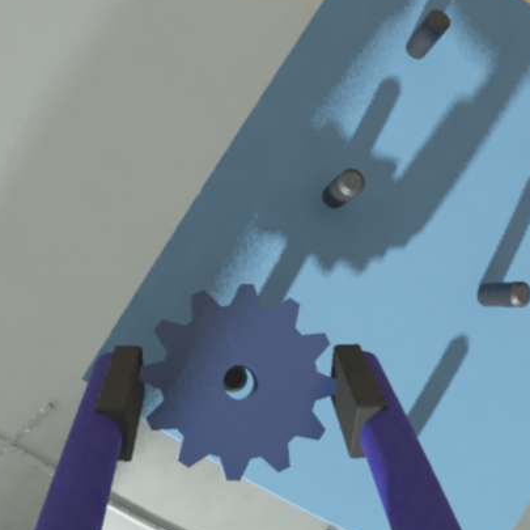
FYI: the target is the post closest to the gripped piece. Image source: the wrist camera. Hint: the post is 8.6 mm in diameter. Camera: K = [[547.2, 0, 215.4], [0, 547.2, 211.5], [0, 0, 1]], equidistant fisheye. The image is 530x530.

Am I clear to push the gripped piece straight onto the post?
No. Tilt the gripped piece's back end 5° to the left and 10° toward the bottom of the picture, pivoting on its leading end. Move the gripped piece 0.8 mm to the left. Then slide it straight on.
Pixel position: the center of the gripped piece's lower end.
[236, 382]
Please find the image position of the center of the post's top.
[233, 378]
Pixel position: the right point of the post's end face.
[242, 378]
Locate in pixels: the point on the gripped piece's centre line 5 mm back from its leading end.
[238, 382]
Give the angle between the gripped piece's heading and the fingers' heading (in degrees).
34°
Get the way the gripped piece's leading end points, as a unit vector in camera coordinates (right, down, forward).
[-0.09, 0.32, 0.94]
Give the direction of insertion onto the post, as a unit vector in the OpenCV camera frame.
[0.00, 0.14, 0.99]
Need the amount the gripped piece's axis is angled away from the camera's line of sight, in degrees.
7°
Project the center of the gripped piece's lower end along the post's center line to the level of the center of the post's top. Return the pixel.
[235, 379]
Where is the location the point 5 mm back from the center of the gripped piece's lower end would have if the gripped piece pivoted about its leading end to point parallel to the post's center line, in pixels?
[237, 385]
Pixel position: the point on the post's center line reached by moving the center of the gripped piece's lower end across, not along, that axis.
[233, 381]
